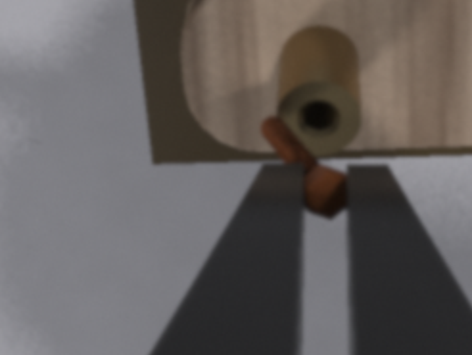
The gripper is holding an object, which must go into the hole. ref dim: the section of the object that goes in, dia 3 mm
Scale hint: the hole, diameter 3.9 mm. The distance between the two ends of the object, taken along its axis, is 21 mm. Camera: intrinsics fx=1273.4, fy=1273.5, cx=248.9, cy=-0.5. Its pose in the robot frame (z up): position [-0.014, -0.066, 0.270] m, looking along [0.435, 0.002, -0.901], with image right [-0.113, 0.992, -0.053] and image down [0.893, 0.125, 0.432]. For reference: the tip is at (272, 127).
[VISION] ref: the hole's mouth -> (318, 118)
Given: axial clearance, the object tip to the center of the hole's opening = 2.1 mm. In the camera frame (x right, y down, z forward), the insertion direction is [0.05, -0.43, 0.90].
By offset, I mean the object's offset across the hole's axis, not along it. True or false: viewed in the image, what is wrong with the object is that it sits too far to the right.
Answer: False

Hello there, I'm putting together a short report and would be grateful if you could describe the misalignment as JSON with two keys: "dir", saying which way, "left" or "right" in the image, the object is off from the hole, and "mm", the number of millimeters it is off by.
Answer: {"dir": "left", "mm": 5.4}

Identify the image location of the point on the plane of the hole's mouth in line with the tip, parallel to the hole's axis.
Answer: (272, 117)

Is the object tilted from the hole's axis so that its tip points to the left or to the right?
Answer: left

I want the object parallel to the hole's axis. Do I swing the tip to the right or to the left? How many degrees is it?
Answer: right, 17°

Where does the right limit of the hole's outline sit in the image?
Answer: (335, 119)

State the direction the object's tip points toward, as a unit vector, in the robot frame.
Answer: [0.23, -0.28, -0.93]

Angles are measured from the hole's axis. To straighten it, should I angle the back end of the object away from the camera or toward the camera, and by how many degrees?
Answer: Away from the camera, 12 degrees

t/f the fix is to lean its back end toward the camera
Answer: false

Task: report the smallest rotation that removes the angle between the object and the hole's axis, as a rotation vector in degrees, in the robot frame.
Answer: [16, 13, 0]

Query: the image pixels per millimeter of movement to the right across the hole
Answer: 8.6

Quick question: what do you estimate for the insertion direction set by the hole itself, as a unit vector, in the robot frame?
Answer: [0.00, 0.00, -1.00]

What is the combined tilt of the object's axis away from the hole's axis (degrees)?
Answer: 21°
